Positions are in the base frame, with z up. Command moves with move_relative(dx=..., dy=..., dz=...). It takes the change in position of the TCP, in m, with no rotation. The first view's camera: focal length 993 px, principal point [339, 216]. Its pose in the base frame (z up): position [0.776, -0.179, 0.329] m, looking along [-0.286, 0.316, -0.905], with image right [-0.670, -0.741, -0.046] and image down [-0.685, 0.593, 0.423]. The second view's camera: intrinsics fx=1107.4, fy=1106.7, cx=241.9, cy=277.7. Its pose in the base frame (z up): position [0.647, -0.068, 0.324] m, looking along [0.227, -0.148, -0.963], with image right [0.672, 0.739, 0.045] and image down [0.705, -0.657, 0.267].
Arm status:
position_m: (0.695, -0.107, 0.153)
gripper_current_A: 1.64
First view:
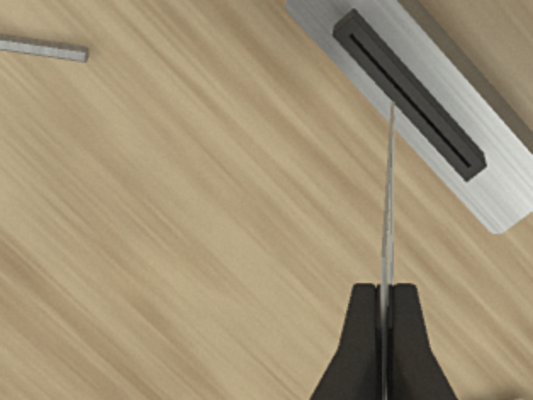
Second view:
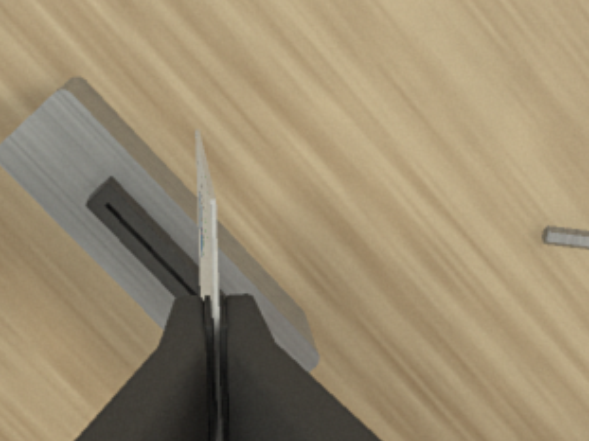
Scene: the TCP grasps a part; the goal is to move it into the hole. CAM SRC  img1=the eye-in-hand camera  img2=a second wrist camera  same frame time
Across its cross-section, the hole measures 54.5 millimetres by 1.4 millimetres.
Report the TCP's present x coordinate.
0.695
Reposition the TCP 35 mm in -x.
move_relative(dx=-0.035, dy=0.000, dz=0.000)
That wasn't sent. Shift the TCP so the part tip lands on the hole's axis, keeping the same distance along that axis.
move_relative(dx=0.008, dy=-0.015, dz=0.000)
